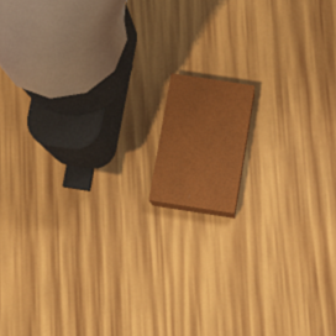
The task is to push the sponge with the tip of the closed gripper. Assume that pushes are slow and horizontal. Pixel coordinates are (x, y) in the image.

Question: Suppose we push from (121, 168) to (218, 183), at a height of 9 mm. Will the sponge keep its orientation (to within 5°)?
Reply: No
